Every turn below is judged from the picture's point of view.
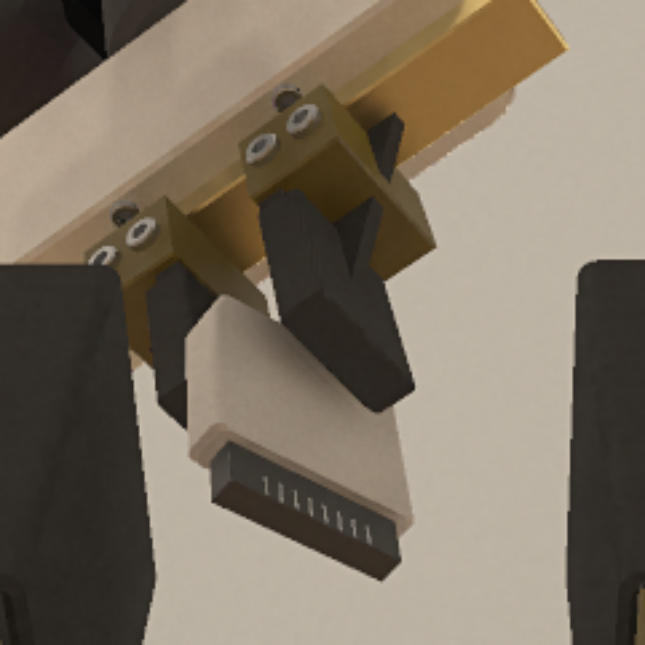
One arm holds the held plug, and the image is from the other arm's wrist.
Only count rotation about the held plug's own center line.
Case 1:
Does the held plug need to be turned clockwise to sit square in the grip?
Yes
